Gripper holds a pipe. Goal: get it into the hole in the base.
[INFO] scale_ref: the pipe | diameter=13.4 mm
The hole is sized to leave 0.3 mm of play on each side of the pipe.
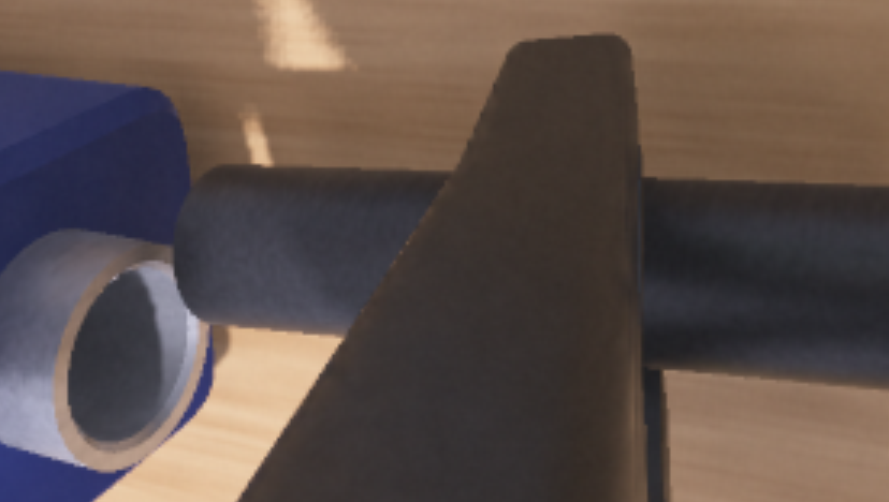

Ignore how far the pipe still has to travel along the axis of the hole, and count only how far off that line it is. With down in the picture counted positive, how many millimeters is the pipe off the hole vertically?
-10.2 mm

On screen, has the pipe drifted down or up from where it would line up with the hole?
Up

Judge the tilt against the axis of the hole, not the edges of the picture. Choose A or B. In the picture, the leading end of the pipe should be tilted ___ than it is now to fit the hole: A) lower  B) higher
B

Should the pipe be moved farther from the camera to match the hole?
No

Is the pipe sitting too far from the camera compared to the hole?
Yes

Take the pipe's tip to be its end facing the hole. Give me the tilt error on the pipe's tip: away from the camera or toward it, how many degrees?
Away from the camera, 2°

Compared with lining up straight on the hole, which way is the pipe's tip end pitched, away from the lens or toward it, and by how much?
Away from the lens, 2°

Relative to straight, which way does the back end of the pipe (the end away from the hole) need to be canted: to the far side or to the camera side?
Far side
